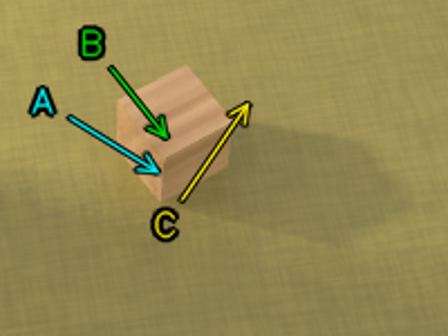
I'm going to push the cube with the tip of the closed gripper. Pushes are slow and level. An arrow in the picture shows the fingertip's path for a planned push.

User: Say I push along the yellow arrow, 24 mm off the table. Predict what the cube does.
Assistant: It slides, and turns counterclockwise by about 25° (seen from above).
